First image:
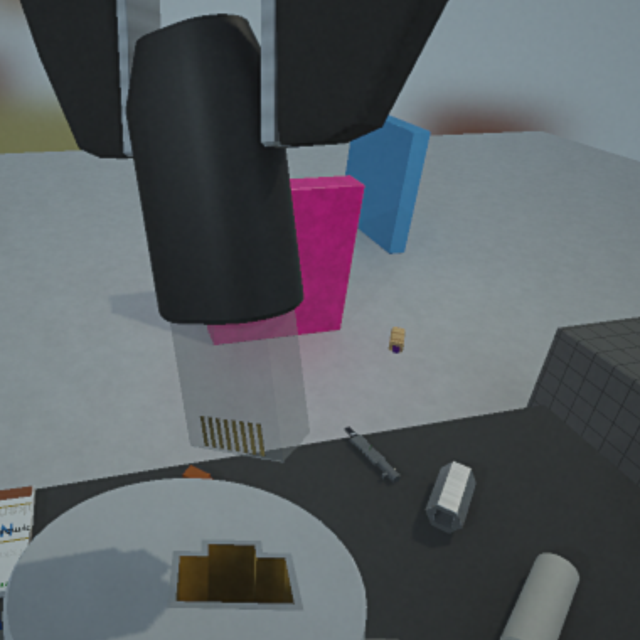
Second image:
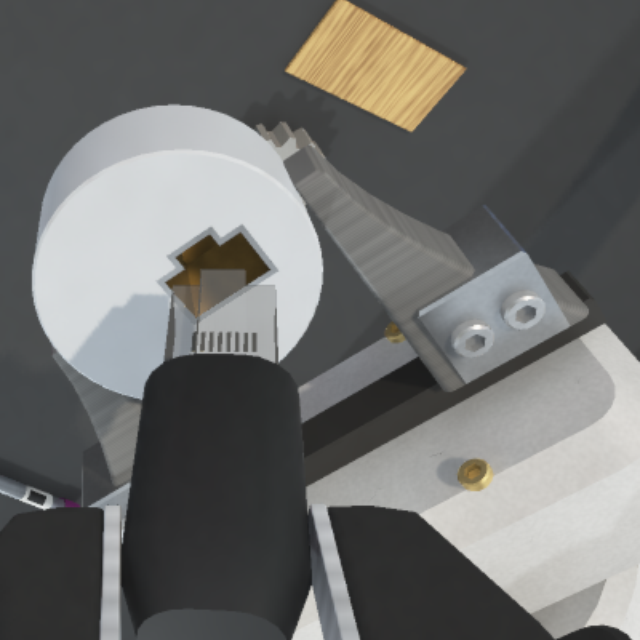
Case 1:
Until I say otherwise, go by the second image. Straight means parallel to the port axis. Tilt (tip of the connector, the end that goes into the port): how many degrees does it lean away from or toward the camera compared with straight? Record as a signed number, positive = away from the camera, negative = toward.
-3°
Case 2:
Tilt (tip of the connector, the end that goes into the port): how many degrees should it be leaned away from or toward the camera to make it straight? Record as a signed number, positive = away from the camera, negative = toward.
3°
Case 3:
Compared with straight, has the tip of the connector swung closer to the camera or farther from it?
closer
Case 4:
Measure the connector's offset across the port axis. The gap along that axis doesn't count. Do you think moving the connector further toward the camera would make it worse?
Yes
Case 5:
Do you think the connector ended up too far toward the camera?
Yes
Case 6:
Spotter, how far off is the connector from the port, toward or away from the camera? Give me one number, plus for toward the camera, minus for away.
+4 mm
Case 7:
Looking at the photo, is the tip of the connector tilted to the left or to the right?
To the right.
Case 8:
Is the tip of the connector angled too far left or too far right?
Too far right
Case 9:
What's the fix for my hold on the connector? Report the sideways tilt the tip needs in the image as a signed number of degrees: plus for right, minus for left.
-9°
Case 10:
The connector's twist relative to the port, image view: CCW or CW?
CW
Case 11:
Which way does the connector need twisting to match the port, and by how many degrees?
Counterclockwise, 33°
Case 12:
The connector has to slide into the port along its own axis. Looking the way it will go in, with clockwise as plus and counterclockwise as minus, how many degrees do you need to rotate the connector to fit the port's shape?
-33°
